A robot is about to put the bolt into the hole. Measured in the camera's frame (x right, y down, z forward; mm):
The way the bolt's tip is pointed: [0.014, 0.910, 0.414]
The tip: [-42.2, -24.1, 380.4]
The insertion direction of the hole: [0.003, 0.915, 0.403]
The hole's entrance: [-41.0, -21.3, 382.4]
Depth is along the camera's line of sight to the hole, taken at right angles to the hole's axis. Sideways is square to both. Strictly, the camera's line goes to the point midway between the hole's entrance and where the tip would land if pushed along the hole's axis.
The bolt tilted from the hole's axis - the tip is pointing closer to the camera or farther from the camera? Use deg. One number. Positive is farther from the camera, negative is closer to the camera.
1
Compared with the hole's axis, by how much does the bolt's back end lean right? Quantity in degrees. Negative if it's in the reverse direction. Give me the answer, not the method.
-1
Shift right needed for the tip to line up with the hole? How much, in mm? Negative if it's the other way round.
1.2
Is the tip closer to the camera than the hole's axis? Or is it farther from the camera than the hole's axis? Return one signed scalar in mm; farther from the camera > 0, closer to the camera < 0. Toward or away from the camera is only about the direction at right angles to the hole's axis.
-0.6
